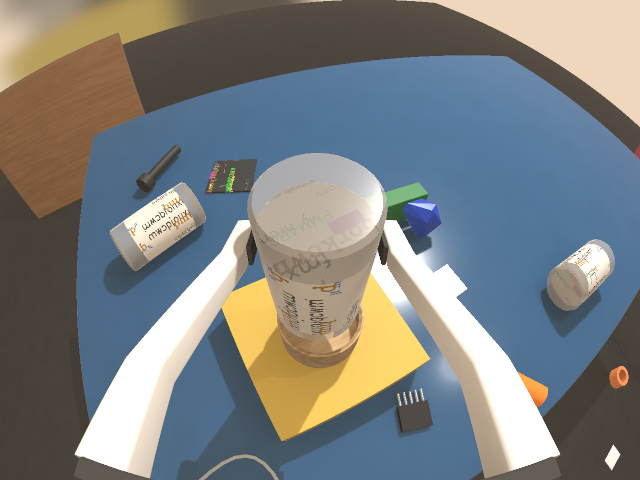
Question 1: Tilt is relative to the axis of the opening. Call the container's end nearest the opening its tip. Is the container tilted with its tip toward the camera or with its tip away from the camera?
It's tilted 2° with its tip away from the camera.

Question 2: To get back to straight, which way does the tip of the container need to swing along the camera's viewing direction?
Toward the camera

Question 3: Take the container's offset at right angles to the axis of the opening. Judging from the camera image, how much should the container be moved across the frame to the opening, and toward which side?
2.2 mm toward the right
